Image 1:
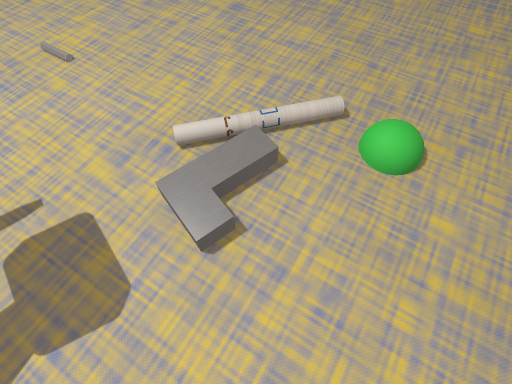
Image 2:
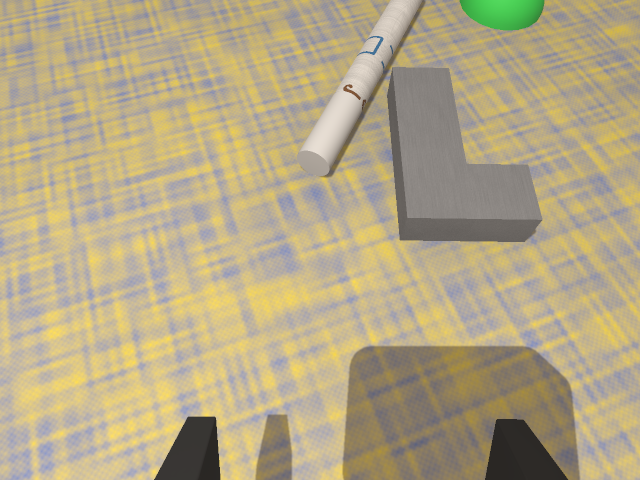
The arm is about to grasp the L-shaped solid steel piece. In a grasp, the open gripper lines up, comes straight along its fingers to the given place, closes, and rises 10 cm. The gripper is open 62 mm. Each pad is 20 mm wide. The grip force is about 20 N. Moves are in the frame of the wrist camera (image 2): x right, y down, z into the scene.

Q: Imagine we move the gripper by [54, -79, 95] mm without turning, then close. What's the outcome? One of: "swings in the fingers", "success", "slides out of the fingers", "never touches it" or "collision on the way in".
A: success
